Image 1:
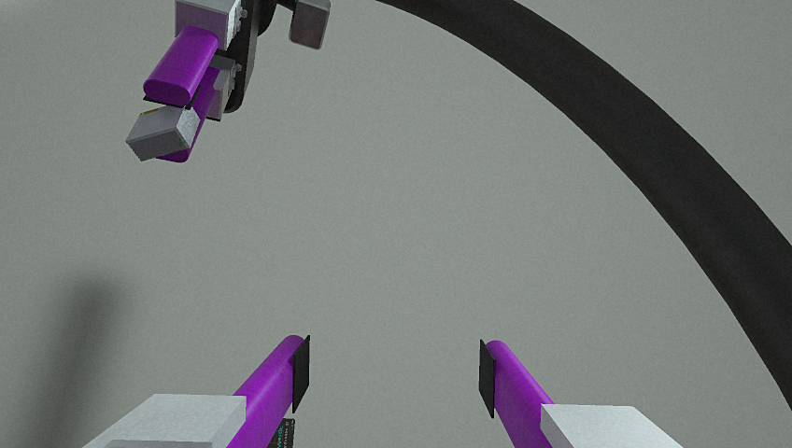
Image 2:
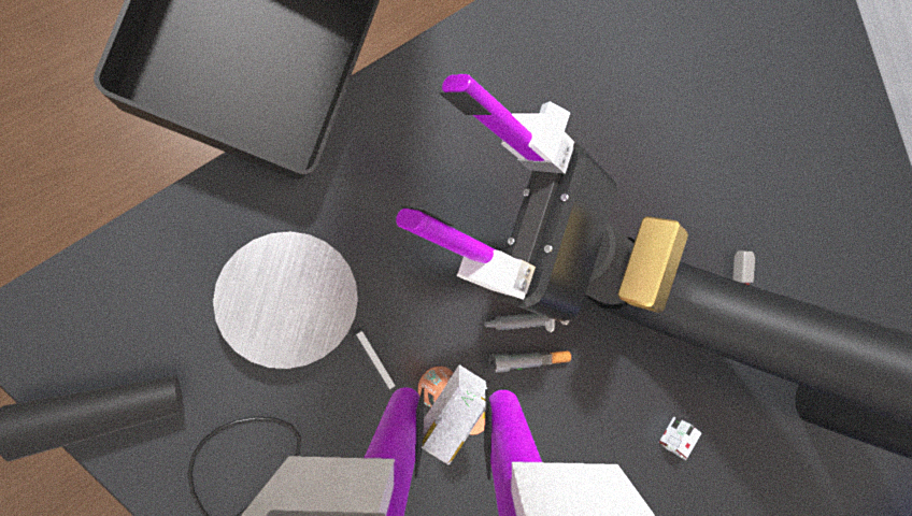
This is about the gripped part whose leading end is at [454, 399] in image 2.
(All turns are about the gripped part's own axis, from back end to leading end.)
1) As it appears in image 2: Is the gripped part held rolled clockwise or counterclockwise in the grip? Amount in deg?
31° clockwise

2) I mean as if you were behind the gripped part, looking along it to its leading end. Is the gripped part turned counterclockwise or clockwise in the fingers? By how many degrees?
31° clockwise

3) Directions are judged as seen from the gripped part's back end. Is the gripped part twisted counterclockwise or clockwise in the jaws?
clockwise

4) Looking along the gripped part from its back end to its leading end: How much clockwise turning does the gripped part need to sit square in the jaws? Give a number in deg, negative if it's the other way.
-31
